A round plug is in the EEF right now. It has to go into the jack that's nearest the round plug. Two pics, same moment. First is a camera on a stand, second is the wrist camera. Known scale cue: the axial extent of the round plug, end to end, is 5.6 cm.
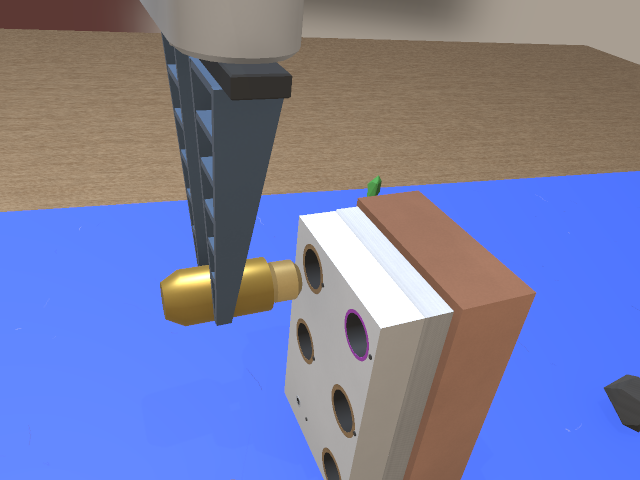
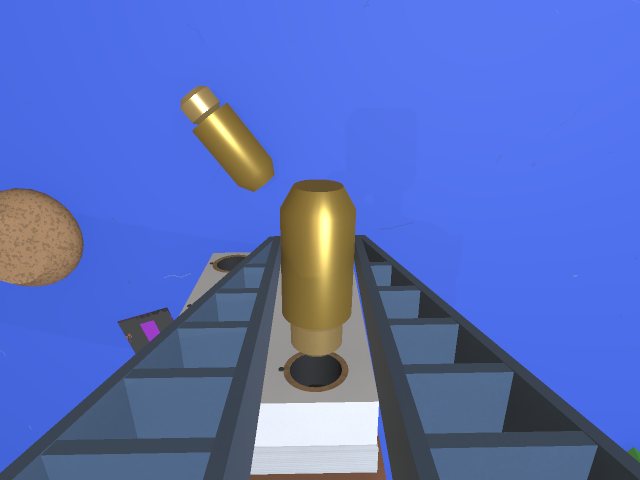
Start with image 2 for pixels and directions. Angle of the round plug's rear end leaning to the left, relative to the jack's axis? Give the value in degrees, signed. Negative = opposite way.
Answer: -1

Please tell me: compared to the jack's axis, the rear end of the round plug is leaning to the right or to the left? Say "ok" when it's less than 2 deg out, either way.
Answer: ok

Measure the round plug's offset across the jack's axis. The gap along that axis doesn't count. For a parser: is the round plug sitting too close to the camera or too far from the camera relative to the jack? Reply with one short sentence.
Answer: It is too far from the camera.

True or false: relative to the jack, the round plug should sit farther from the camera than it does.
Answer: False
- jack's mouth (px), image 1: (312, 269)
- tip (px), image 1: (297, 278)
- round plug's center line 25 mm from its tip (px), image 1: (240, 287)
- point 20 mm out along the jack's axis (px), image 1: (268, 276)
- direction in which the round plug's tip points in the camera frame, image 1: [0.93, -0.13, 0.35]
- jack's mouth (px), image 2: (315, 369)
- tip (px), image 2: (316, 346)
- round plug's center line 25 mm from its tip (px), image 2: (317, 280)
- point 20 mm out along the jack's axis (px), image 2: (314, 318)
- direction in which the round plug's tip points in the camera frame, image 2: [-0.01, 0.93, 0.37]
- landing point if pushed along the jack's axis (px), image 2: (316, 361)
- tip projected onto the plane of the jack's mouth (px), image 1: (311, 275)

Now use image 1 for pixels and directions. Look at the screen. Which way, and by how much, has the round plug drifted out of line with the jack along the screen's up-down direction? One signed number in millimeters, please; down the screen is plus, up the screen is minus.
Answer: +2.8 mm

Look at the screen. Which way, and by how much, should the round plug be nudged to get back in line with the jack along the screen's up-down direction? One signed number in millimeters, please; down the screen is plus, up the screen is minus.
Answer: -2.8 mm

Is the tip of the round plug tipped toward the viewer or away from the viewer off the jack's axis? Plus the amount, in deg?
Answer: 1 deg toward
